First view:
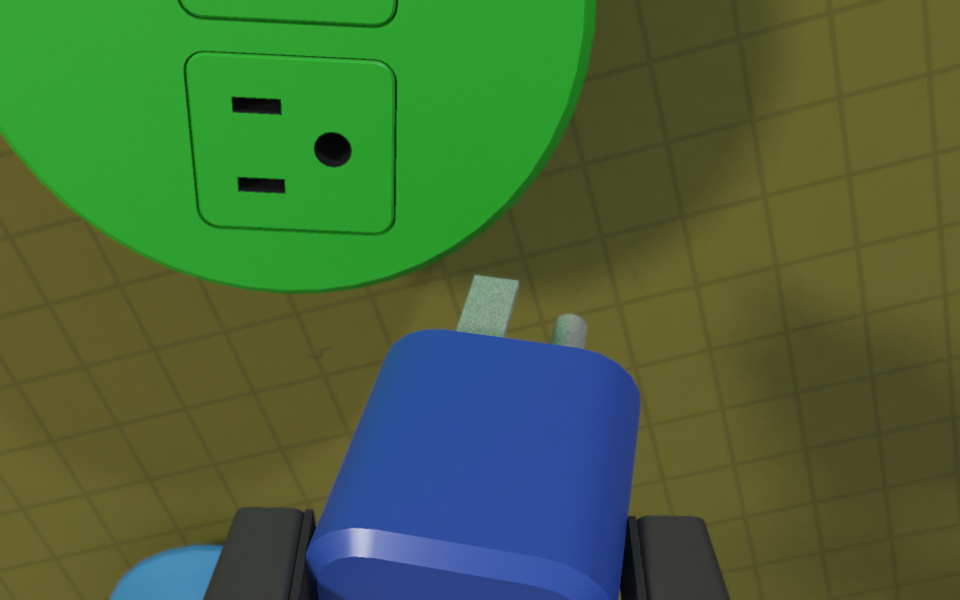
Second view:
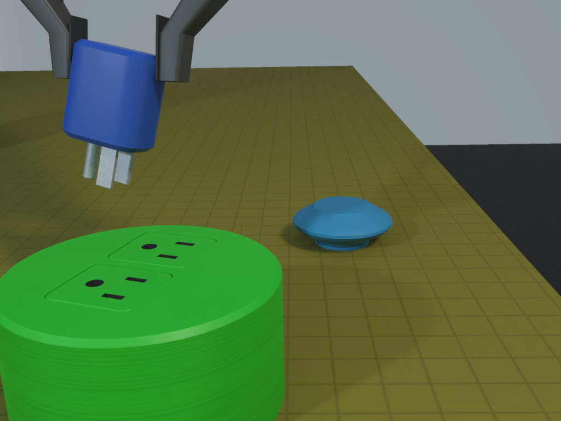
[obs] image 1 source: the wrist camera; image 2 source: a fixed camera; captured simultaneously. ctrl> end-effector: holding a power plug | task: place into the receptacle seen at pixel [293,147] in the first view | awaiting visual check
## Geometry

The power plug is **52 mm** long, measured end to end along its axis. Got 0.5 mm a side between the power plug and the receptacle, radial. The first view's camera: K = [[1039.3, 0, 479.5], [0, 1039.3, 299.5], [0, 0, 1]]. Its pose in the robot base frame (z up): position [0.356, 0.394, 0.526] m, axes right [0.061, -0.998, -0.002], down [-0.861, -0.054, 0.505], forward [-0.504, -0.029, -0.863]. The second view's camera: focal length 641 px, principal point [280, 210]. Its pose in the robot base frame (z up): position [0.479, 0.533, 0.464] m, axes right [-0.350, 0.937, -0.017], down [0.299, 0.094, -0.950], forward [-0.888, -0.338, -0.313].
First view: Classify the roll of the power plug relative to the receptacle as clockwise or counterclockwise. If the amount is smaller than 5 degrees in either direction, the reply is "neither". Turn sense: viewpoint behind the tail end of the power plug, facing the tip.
neither
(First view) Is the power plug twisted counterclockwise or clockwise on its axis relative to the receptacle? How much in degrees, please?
counterclockwise, 2 degrees
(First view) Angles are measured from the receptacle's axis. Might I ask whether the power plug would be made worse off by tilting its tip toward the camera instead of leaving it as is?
Yes
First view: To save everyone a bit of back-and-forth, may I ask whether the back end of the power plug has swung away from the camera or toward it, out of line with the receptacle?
Away
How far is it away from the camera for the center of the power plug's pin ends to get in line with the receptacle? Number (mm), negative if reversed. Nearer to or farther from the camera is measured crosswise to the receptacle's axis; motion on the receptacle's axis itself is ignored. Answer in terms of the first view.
-14
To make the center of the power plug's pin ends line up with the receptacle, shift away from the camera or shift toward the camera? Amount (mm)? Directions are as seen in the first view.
toward, 14 mm
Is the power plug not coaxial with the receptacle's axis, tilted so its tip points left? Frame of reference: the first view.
no
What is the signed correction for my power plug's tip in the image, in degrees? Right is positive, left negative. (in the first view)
-10°
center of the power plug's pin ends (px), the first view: [531, 319]
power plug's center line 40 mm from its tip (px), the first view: [475, 537]
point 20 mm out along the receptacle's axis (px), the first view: [269, 204]
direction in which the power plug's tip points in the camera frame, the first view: [0.20, -0.62, 0.76]
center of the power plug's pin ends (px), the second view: [101, 181]
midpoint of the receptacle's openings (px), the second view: [163, 248]
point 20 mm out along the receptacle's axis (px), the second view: [159, 194]
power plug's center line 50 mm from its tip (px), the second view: [122, 53]
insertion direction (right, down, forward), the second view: [0.02, 0.95, 0.31]
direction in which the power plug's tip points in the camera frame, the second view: [-0.22, 0.95, 0.22]
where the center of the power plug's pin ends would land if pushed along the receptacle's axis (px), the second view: [106, 222]
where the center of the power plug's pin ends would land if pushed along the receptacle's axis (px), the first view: [526, 264]
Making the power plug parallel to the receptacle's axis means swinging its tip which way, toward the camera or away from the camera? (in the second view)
away
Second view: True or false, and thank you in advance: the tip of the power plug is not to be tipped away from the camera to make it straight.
False
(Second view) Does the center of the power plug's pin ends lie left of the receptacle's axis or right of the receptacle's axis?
left
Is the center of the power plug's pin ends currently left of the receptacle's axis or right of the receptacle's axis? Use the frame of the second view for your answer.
left
